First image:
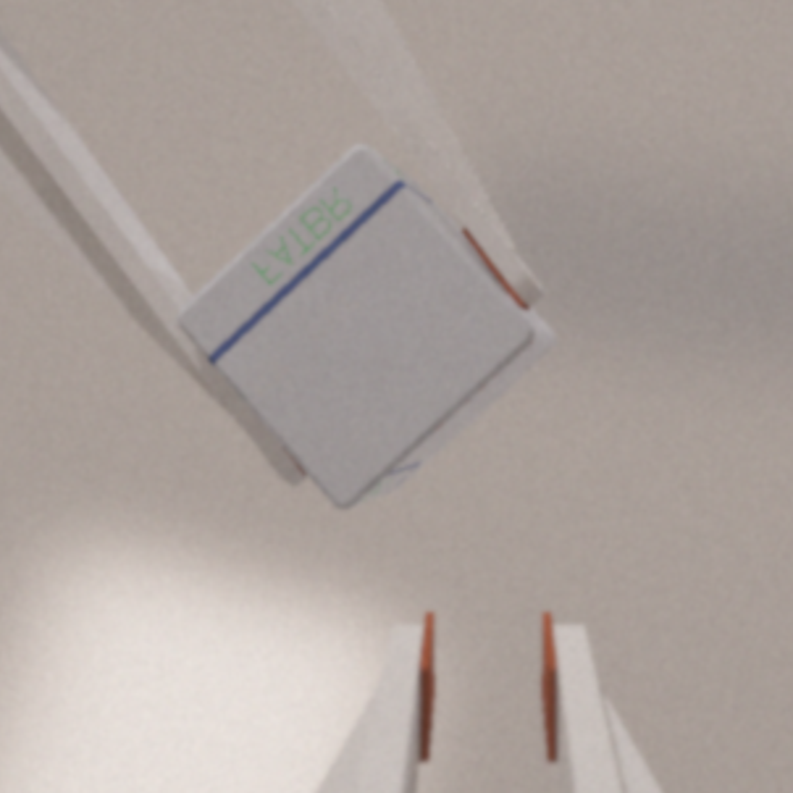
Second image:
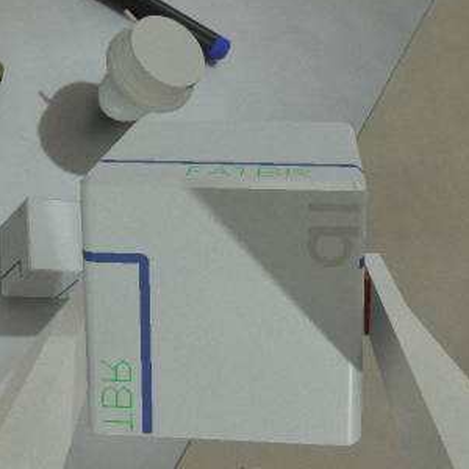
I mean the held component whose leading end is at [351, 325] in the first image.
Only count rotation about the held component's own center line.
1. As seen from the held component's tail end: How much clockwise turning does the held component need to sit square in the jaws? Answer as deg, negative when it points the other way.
-4.9
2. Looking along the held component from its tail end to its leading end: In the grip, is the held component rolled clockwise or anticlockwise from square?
clockwise
